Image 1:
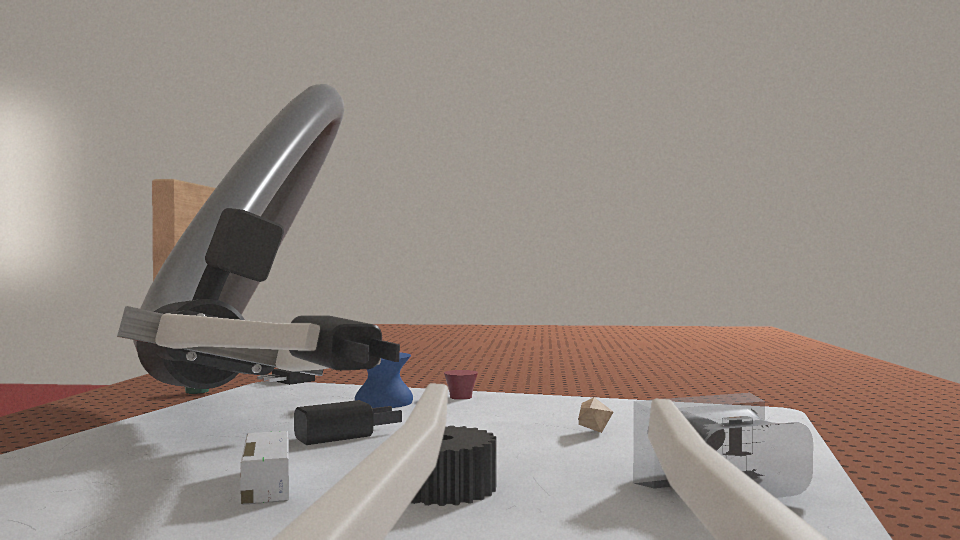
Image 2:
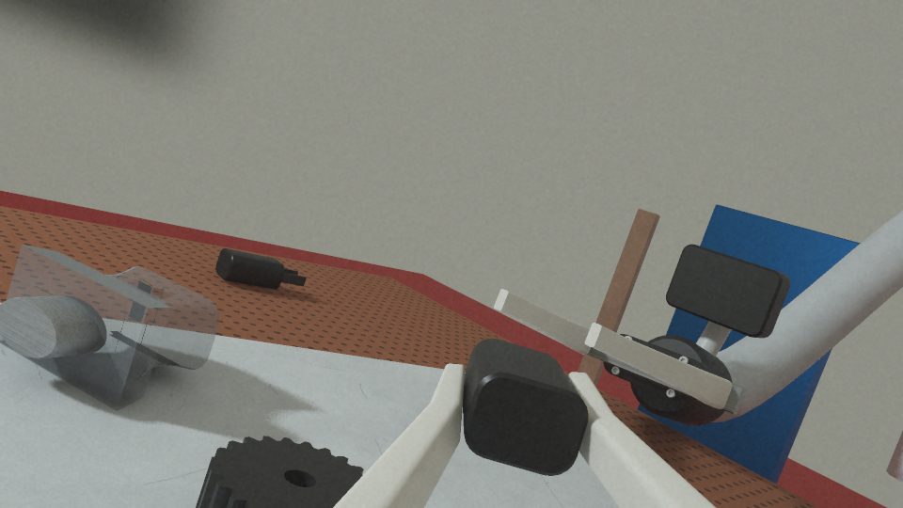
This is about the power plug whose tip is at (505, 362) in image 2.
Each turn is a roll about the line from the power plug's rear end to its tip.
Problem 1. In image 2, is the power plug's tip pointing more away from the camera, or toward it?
away
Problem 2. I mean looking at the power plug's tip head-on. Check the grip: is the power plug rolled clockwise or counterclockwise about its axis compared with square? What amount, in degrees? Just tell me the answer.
counterclockwise, 13 deg
